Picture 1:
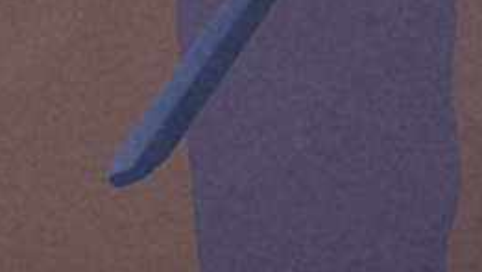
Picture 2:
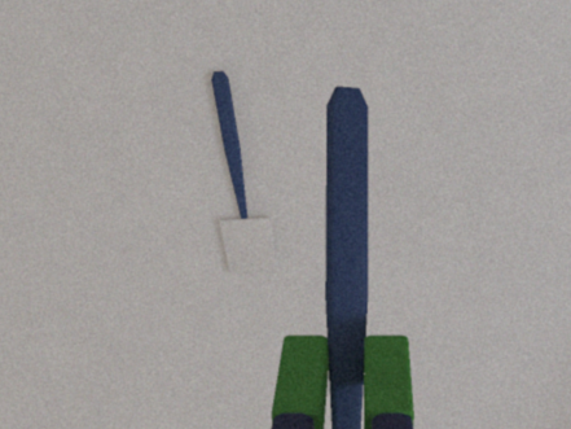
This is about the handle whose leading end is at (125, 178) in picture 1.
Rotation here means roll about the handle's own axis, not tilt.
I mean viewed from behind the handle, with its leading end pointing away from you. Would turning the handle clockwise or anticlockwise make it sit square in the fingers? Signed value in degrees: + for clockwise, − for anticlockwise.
-18

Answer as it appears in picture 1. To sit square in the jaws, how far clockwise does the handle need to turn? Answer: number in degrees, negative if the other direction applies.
18
